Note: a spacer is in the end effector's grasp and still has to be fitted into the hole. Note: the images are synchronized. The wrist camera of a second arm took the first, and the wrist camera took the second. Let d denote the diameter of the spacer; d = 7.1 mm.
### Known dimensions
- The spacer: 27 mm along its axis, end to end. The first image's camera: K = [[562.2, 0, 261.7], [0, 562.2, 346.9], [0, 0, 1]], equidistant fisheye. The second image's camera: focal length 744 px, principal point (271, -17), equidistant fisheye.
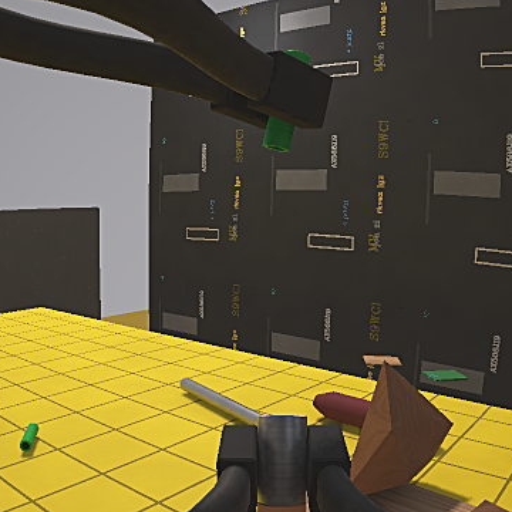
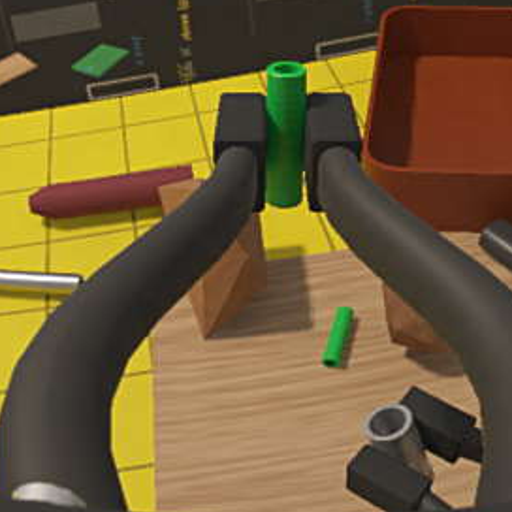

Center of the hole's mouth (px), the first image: (282, 416)
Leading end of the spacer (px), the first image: (275, 148)
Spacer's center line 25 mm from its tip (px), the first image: (295, 60)
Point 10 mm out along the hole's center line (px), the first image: (282, 373)
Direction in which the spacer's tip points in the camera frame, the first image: [-0.21, 0.96, 0.19]
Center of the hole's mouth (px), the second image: (387, 422)
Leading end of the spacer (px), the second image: (284, 199)
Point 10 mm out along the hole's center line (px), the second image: (376, 396)
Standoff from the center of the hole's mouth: 68.3 mm
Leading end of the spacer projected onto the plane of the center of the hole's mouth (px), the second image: (380, 425)
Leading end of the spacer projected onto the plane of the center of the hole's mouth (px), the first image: (276, 415)

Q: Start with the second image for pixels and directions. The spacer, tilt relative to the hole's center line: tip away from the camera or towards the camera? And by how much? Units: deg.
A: Away, 5.3°

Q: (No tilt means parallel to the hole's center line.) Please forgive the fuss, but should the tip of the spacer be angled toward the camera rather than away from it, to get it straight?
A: Yes

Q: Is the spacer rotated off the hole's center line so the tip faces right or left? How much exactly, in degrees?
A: Left, 19.7°
